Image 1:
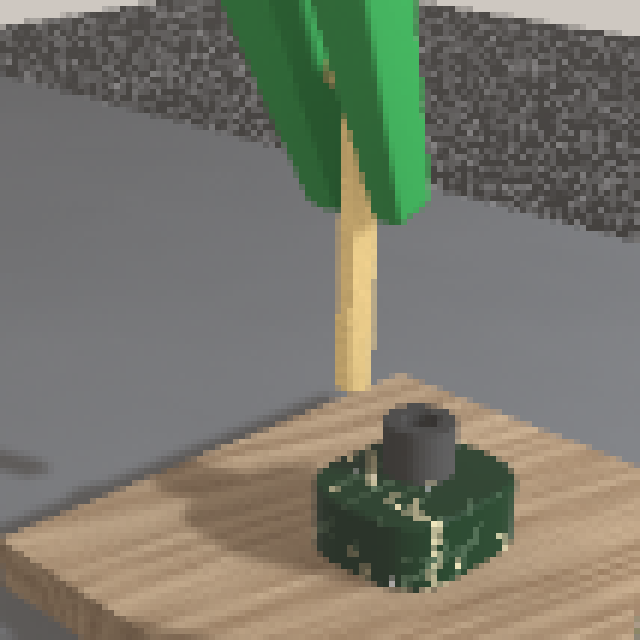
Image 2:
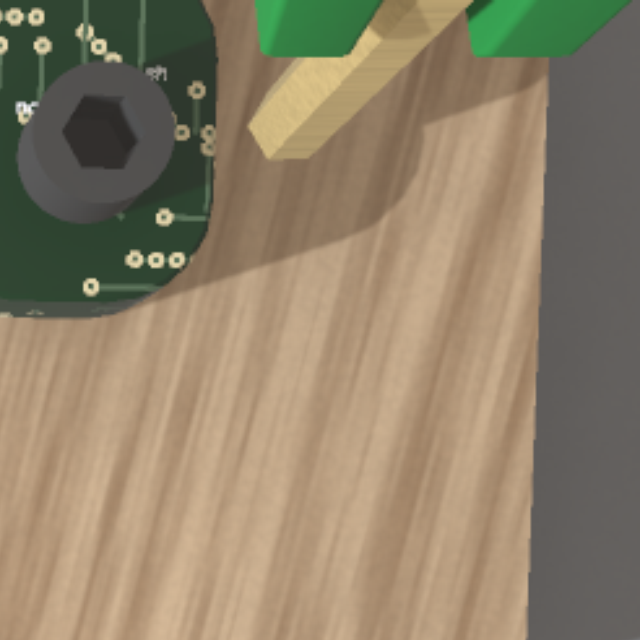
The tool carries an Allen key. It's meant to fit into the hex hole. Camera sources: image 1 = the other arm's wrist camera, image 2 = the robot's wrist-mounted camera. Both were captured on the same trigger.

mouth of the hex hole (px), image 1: (420, 419)
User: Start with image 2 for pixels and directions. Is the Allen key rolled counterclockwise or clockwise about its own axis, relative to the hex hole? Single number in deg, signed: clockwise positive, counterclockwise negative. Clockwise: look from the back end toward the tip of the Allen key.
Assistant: -1
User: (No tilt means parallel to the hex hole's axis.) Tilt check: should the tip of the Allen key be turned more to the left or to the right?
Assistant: left
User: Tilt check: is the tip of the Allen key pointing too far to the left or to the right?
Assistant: right
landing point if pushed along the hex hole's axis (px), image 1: (352, 392)
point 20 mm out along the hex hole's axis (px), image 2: (163, 56)
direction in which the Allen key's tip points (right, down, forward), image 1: [-0.01, 0.91, 0.41]
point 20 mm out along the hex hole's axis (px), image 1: (425, 293)
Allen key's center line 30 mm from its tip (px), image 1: (359, 202)
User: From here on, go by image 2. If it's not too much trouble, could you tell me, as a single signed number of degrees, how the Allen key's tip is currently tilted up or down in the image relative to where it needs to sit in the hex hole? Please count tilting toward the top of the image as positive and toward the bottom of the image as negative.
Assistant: -2°
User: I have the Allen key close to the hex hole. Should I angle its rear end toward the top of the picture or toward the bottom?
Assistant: Bottom
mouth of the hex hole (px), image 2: (103, 132)
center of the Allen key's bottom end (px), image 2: (286, 126)
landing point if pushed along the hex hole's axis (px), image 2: (282, 130)
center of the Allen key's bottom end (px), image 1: (352, 385)
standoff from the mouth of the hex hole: 0.0011 m
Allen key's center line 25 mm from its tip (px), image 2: (392, 13)
